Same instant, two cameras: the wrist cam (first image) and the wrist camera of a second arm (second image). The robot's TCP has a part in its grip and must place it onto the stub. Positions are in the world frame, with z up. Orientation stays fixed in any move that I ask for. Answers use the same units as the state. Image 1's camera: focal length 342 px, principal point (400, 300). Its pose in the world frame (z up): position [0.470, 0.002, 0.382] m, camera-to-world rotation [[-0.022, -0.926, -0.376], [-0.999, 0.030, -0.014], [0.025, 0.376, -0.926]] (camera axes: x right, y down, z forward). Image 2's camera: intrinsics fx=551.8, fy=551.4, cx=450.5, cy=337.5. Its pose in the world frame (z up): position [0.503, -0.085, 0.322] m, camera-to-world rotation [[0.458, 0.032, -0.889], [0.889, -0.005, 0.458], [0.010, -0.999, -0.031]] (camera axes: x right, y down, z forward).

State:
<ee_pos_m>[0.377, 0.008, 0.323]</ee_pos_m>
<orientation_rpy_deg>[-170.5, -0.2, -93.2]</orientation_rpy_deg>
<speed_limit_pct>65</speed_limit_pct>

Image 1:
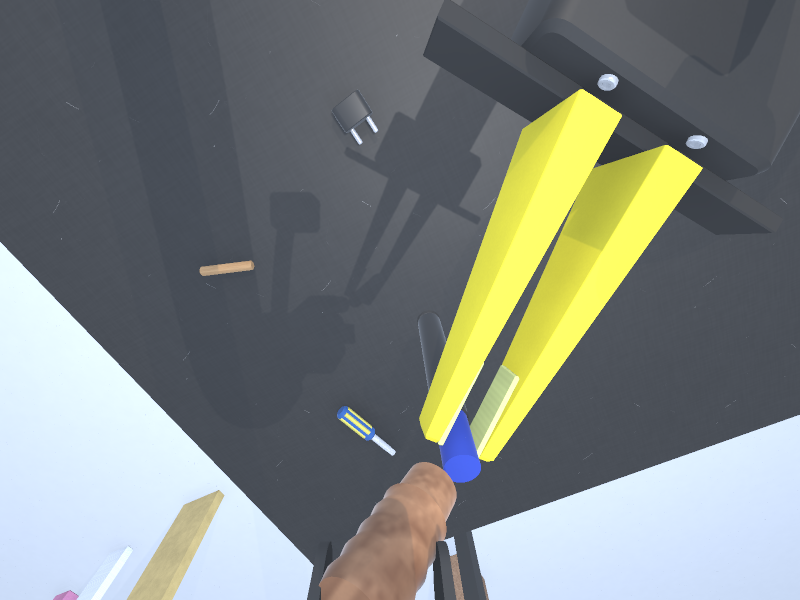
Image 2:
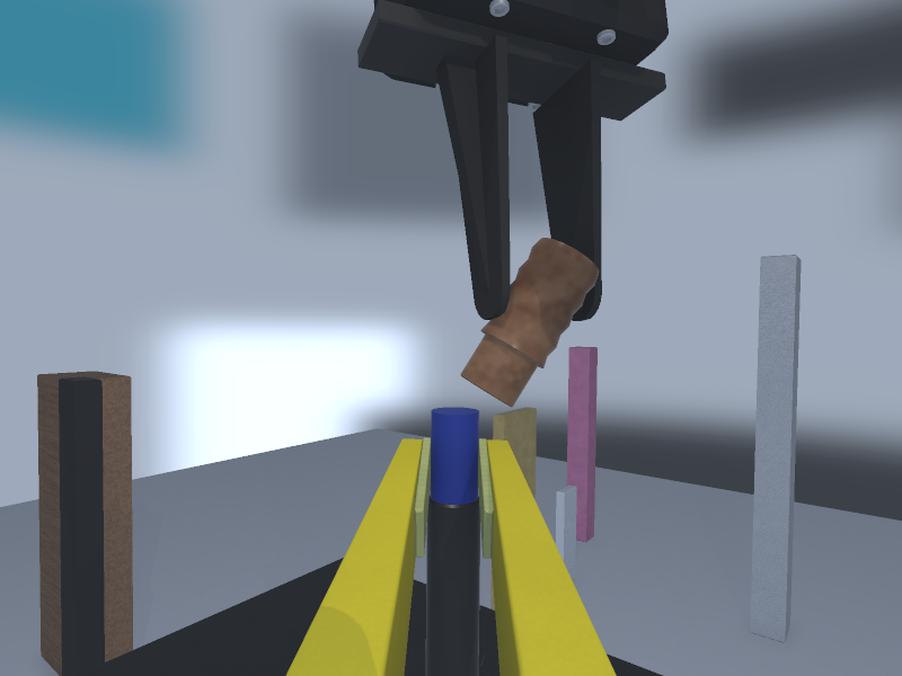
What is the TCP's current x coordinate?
0.377 m

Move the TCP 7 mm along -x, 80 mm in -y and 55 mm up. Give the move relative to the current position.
[-0.007, -0.080, 0.055]

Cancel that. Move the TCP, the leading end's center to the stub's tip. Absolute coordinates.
[0.379, -0.003, 0.319]
